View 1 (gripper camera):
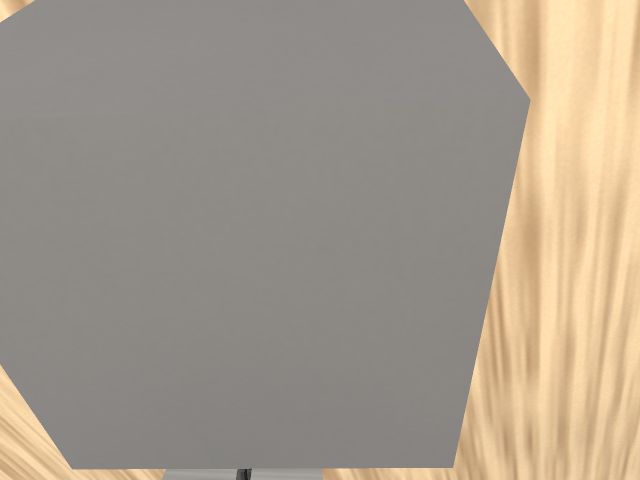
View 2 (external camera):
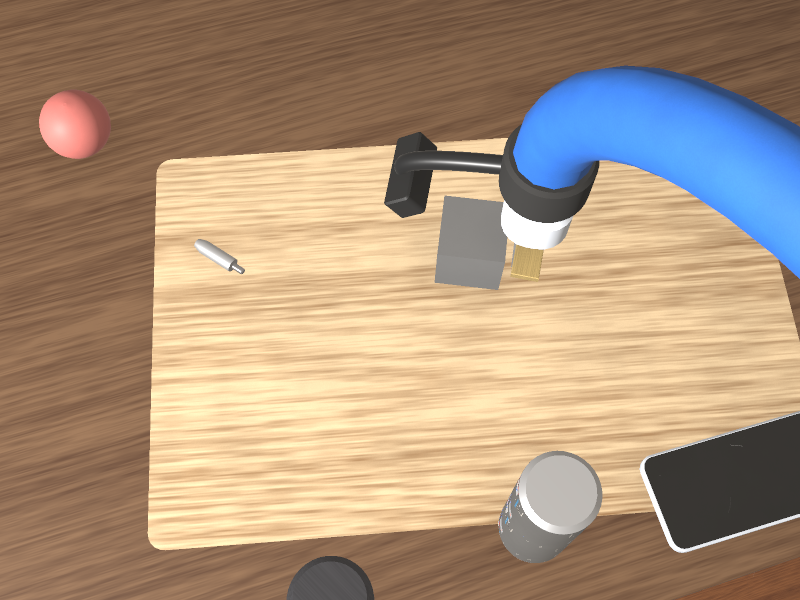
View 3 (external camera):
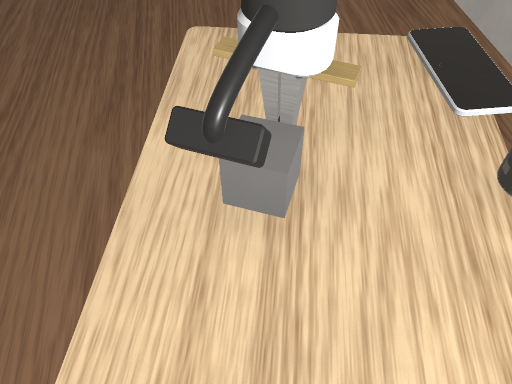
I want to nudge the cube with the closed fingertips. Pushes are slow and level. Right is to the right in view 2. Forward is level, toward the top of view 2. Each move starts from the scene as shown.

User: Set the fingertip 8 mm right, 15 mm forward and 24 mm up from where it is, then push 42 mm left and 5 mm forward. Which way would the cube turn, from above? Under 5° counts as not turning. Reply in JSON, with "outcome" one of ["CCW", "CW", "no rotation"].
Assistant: {"outcome": "CCW"}

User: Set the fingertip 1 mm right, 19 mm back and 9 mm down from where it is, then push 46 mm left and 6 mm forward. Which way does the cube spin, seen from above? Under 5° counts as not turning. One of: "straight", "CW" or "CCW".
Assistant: CW

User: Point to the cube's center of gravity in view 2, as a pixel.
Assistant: (471, 243)

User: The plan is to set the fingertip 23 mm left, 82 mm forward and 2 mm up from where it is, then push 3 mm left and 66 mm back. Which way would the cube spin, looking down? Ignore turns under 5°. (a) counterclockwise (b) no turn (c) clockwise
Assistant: c

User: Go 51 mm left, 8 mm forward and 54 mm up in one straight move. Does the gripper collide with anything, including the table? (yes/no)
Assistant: yes

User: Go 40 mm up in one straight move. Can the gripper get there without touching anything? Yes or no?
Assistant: Yes
